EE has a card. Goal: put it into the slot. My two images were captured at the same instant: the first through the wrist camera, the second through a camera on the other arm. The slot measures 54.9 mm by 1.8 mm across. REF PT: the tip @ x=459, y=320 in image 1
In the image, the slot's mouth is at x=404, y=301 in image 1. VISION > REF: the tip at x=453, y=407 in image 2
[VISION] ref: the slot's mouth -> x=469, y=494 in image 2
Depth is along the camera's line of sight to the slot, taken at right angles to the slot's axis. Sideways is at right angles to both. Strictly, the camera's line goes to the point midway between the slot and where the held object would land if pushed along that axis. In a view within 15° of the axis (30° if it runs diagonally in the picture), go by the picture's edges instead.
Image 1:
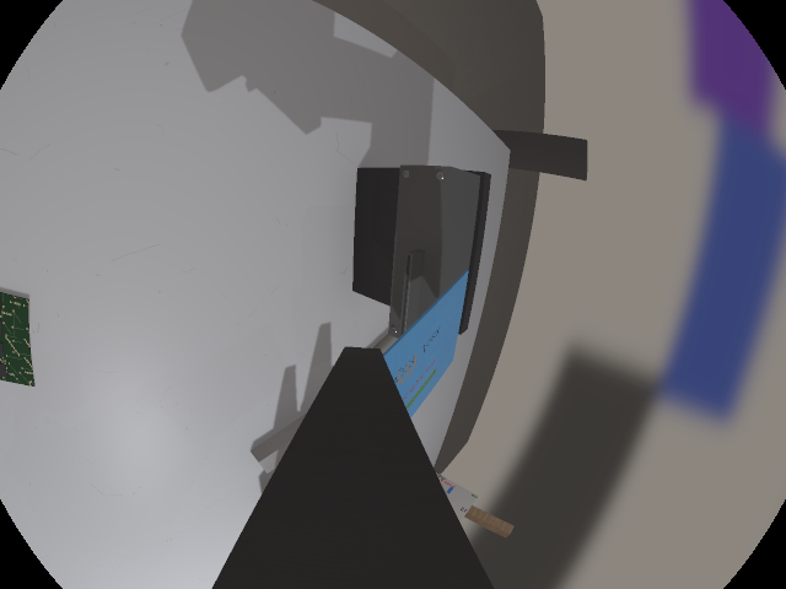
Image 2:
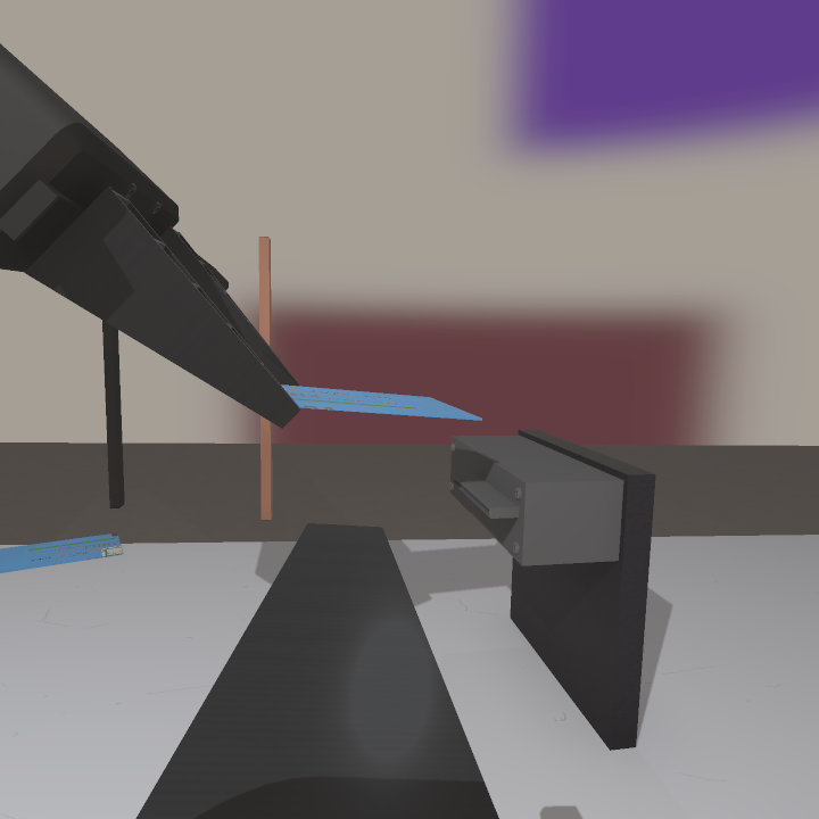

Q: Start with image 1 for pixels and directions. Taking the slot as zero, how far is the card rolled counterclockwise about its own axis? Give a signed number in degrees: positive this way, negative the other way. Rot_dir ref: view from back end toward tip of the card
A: -3
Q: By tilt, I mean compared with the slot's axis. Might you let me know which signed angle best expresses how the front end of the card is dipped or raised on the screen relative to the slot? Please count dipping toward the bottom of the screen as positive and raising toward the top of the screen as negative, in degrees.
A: -11°
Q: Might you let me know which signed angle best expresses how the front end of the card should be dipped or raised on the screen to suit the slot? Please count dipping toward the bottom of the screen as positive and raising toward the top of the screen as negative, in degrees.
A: +11°
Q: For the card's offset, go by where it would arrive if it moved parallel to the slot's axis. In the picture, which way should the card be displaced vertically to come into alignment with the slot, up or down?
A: Up
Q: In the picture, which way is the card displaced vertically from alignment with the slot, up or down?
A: Down
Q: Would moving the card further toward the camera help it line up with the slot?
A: No
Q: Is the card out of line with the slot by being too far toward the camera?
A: Yes
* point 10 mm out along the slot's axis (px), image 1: x=393, y=306
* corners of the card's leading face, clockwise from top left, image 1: x=466, y=272, x=468, y=272, x=453, y=358, x=451, y=357
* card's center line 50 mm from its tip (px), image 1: x=403, y=390
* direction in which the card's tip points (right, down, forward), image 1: [0.57, -0.44, 0.70]
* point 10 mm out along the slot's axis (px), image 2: x=447, y=494
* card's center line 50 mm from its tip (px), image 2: x=344, y=399
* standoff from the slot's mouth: 7 mm
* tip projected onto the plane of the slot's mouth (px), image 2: x=468, y=407
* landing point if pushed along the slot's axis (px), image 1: x=466, y=315
